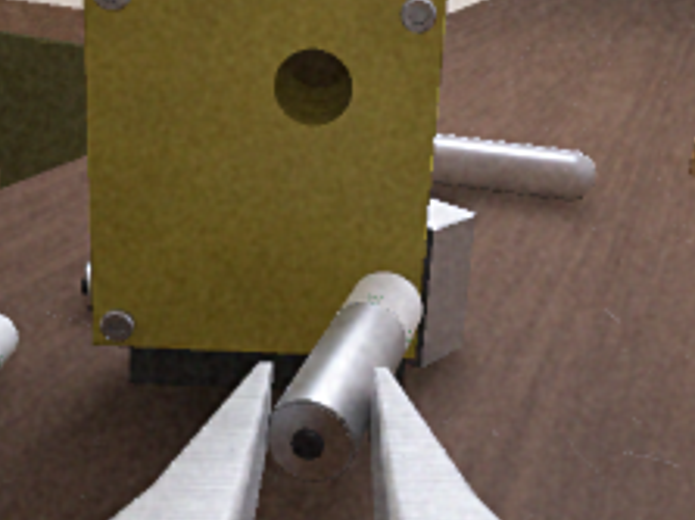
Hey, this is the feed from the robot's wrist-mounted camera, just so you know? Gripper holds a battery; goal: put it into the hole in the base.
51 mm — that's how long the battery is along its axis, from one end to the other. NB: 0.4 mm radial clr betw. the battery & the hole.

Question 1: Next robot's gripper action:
Tilt the battery's tail end 15° to the right, pivoting on its tip. Shift the battery 14.5 mm to the left and 40.5 mm nearer to the camera. Then slide it straight in.
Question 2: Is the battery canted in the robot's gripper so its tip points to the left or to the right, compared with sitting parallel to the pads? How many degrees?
Right, 15°
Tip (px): [386, 305]
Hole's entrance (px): [313, 87]
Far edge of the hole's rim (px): [313, 125]
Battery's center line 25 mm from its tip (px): [353, 364]
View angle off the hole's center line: 13°
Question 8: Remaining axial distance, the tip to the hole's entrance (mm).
Can't tell exactly from nearly end-on: probably 9 to 29 mm. A look from the side would help.
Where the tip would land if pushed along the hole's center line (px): [385, 281]
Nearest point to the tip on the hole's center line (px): [310, 101]
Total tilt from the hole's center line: 15°
